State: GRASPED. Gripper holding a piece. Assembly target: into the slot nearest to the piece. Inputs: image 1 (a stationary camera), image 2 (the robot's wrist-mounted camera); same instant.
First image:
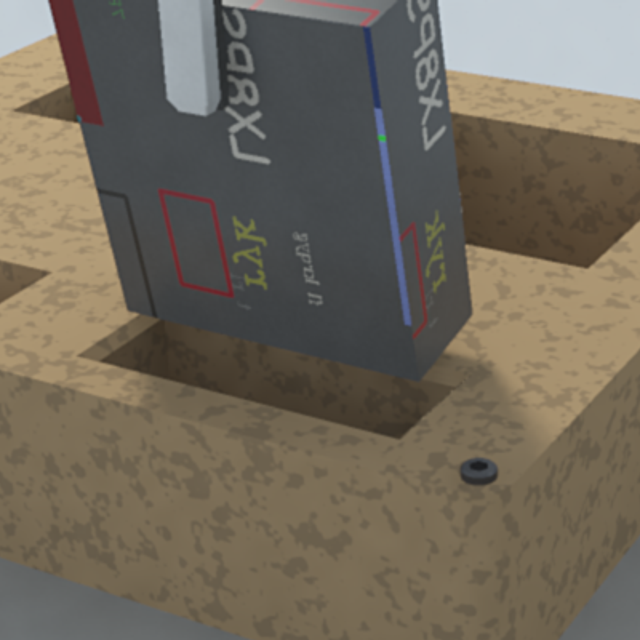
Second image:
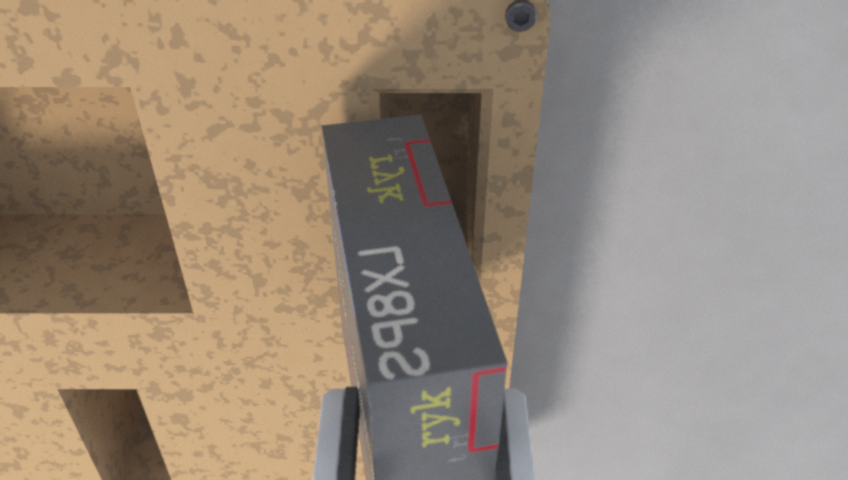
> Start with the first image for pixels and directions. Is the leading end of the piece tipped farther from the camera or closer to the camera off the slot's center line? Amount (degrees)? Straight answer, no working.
9.2° farther
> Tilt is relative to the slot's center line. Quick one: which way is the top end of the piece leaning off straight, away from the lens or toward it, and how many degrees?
Toward the lens, 9.2°
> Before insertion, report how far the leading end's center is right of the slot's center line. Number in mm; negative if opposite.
4.8
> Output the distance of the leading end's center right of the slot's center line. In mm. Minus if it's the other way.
4.8
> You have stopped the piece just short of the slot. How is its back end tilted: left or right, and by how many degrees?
Left, 6.0°
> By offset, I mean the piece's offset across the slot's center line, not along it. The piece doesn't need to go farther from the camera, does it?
No, it doesn't.
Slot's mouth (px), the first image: [271, 364]
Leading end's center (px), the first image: [296, 313]
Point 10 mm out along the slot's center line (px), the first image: [267, 310]
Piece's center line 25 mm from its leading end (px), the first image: [273, 187]
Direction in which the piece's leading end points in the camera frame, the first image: [0.11, 0.79, 0.61]
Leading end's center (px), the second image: [377, 232]
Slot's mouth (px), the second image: [429, 213]
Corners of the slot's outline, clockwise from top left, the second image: [378, 98], [482, 98], [470, 306], [387, 306]
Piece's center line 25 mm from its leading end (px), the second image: [396, 316]
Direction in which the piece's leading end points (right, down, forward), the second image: [-0.19, -0.65, 0.73]
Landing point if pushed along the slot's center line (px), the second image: [378, 220]
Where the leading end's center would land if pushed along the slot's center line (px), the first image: [298, 335]
